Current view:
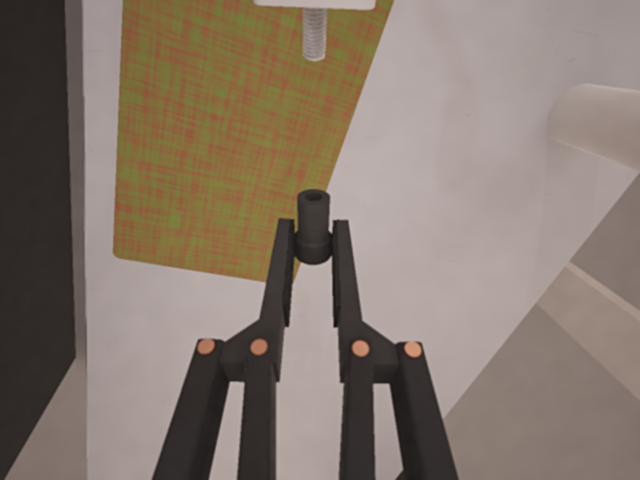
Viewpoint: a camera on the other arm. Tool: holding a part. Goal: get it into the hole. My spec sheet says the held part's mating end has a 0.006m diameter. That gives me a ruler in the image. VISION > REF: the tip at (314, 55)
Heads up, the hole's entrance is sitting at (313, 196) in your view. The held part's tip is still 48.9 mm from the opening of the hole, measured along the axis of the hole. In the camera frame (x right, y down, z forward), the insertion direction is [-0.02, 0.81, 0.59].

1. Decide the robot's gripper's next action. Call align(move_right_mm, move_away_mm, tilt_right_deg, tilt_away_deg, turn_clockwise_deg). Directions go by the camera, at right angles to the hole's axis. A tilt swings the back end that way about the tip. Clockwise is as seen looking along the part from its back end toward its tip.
align(0.3, 11.2, 0, 21, 0)
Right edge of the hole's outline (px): (322, 196)
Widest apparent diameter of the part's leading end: 21 px
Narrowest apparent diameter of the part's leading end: 12 px
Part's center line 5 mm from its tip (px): (314, 35)
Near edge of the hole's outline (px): (313, 201)
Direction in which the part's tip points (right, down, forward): [-0.03, 0.54, 0.84]
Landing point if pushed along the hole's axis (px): (312, 211)
